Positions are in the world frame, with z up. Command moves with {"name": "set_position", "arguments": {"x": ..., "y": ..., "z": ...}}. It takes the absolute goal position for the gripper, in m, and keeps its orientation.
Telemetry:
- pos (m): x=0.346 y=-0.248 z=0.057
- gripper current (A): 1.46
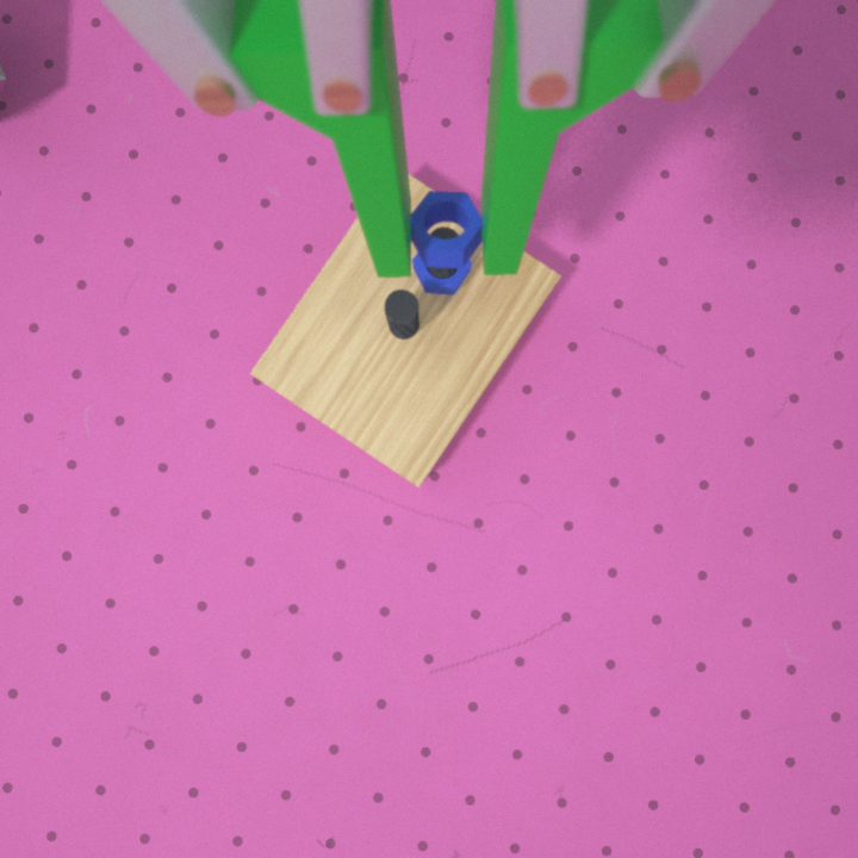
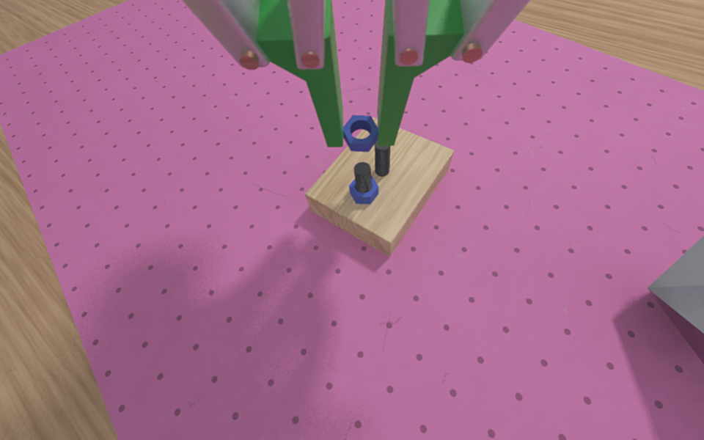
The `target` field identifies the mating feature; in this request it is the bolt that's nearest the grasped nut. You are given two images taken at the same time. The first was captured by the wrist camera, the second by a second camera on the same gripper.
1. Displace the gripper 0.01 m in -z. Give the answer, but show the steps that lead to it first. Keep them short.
Now at x=0.346 y=-0.248 z=0.057
Move by x=0.000 y=0.000 z=-0.010
x: 0.346 + 0.000 = 0.346
y: -0.248 + 0.000 = -0.248
z: 0.057 - 0.010 = 0.047
Answer: {"name": "set_position", "arguments": {"x": 0.346, "y": -0.248, "z": 0.047}}
